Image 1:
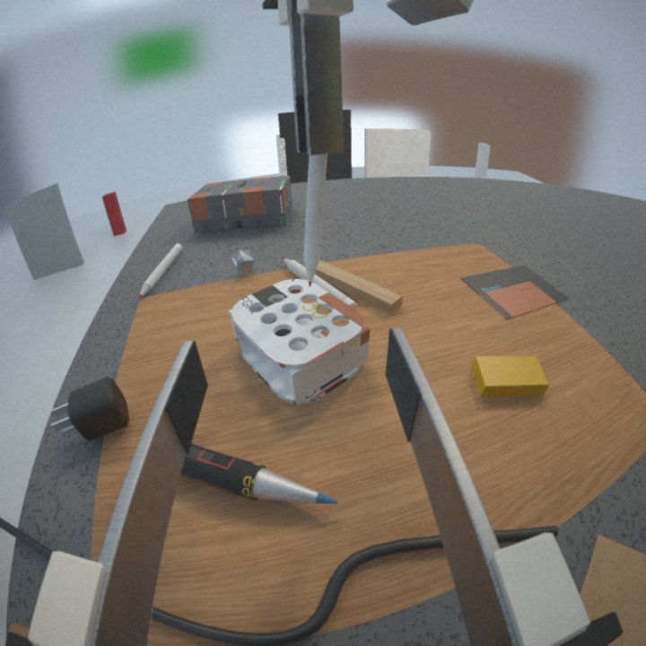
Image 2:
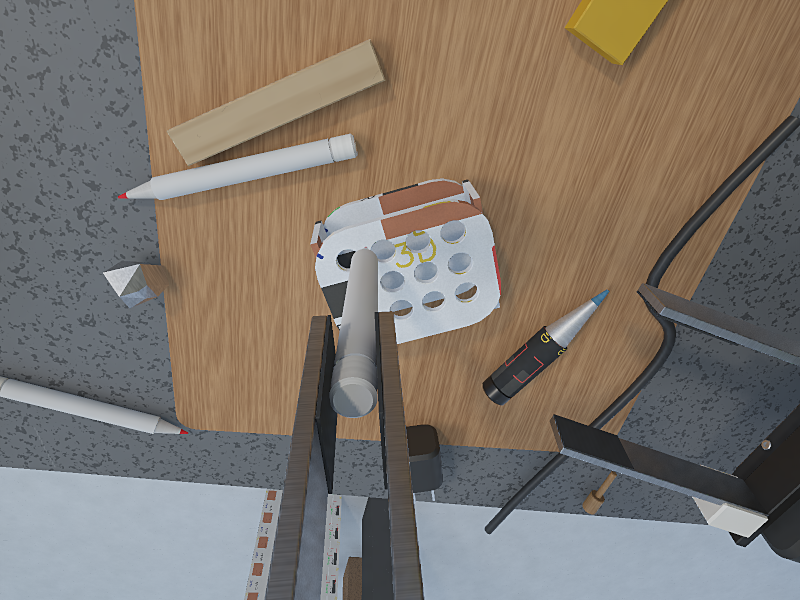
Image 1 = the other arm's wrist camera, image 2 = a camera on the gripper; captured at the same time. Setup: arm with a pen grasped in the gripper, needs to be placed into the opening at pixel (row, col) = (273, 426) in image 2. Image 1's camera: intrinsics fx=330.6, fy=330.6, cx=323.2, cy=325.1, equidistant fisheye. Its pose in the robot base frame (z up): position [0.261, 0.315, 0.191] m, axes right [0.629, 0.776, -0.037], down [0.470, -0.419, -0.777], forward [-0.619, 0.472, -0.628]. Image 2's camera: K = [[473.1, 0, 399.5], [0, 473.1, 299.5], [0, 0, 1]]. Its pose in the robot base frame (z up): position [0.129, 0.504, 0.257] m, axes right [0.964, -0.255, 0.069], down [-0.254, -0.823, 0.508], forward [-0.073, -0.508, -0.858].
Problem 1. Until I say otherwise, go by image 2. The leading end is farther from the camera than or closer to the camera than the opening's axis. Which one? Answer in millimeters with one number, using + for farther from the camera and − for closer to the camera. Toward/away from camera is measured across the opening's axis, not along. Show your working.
Image 2: leading end at [365, 247], opening at [426, 273]
Image 1: leading end at [309, 286], opening at [304, 319]
Let g be the gap along the axis, d the offset away from image 2's camera, and s the offset to the right in image 2
s ≈ -24.6 mm
In image 2 it looks -16.8 mm out along the axis: 0.47 g + 0.87 d + 0.11 s = -16.8
In image 1 it looks 21.5 mm out along the axis: 0.79 g - 0.26 d - 0.55 s = 21.5
Solving: g = 4.0 mm, d = -18.4 mm
Final answer: -18.4
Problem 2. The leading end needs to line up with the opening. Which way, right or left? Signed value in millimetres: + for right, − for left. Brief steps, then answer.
Leading end at [365, 247], opening at [426, 273]
Gap along the axis ≈ 4.0 mm
Pushed straight in, it lands at [365, 244]
Its miss has a component of 55.9 px left
Scale that way ≈ 2.27 px/mm
Offset = 55.9 / 2.27 = 24.6 mm
Final answer: +24.6
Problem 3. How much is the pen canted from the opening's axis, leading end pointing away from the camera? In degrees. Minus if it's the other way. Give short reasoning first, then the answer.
Leading end at [365, 247]
50 mm back along its center line: [362, 292]
If it were straight, that would be at [366, 309]
The difference has a component of 17.4 px closer to the camera
At about 2.62 px/mm, that's 17.4 / 2.62 = 6.6 mm
Its tail end leans asin(6.6 / 50) = 8° that way, so its leading end points farther from the camera
Final answer: +8
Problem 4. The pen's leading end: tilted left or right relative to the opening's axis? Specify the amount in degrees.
1 degree right
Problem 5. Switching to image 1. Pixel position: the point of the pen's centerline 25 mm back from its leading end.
[311, 252]
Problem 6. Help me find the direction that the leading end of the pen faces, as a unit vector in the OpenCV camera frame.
[-0.07, 0.82, 0.56]
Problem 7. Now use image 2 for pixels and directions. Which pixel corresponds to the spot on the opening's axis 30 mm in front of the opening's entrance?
[435, 307]
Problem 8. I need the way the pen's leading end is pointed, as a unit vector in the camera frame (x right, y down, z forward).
[-0.04, -0.39, 0.92]
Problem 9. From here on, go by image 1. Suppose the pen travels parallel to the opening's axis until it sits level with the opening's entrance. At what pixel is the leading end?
[310, 291]
